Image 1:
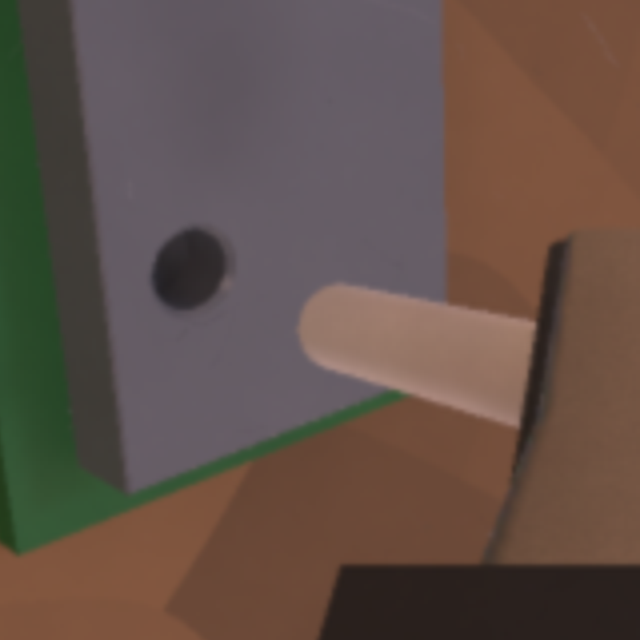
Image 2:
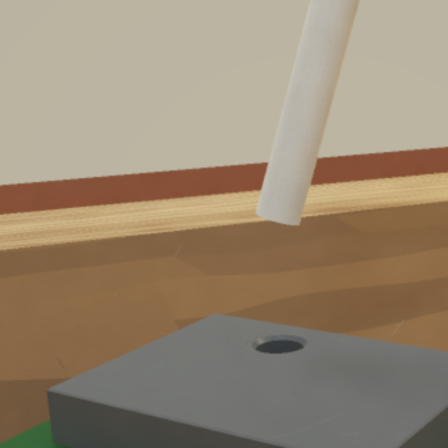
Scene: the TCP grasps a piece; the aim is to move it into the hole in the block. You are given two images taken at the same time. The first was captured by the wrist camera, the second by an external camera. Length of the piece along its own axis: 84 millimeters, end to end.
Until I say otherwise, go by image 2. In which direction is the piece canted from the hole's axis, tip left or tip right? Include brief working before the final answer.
Tip at (277, 218)
30 mm back along its center line: (311, 91)
If it were straight, that would be at (271, 87)
The difference has a component of 39.8 px right
At about 4.47 px/mm, that's 39.8 / 4.47 = 8.9 mm
Its back end leans asin(8.9 / 30) = 17° that way, so its tip points left
So: Left
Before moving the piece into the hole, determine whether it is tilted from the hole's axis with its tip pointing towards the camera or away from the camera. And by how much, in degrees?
Towards, 3 degrees
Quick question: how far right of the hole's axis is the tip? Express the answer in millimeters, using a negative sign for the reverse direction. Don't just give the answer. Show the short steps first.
Tip at (277, 218), hole at (279, 343)
Gap along the axis ≈ 30.7 mm
Pushed straight in, it lands at (283, 344)
Its miss has a component of 4.0 px right
Scale that way ≈ 4.18 px/mm
Offset = 4.0 / 4.18 = 1.0 mm
So: 1.0
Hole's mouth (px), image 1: (194, 271)
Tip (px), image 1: (338, 326)
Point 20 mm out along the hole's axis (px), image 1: (287, 310)
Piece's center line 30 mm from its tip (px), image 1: (465, 358)
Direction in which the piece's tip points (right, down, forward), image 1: [-0.61, -0.11, 0.78]
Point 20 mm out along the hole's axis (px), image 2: (275, 263)
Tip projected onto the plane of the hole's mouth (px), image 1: (191, 266)
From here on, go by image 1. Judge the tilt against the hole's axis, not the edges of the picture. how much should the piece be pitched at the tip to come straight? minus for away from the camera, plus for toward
+17°
